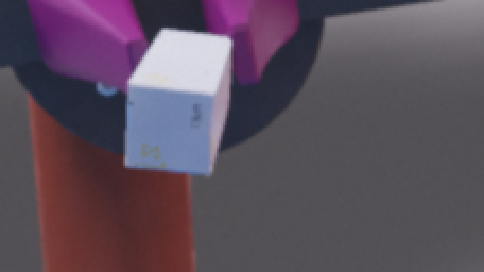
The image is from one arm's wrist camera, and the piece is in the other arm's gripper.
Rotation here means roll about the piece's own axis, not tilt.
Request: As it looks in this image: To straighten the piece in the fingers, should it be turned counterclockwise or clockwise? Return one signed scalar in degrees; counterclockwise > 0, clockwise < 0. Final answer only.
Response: 15
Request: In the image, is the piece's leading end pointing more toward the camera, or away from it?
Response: Toward
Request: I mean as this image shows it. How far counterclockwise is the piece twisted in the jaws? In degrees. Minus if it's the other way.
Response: -15
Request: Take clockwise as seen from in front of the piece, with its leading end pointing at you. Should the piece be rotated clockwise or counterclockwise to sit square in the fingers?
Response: Counterclockwise
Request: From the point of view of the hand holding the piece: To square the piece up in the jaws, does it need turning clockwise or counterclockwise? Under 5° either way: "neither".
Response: Clockwise
